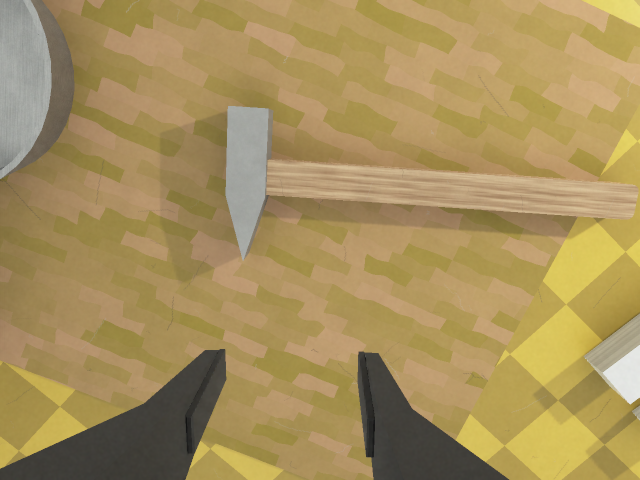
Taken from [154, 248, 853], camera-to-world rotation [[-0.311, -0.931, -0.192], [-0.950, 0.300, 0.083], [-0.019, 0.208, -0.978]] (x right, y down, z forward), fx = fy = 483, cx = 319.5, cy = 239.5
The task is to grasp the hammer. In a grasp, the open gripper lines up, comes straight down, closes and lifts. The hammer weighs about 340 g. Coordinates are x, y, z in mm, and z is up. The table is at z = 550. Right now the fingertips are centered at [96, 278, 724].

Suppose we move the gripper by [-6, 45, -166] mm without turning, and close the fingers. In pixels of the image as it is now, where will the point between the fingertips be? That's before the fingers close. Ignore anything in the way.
[247, 271]

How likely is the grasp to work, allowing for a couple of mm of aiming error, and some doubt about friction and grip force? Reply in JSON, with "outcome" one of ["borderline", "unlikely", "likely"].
{"outcome": "unlikely"}

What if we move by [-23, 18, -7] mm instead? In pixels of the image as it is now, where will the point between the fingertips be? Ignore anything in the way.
[261, 434]

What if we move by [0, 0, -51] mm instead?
[301, 304]

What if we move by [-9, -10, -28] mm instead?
[332, 342]
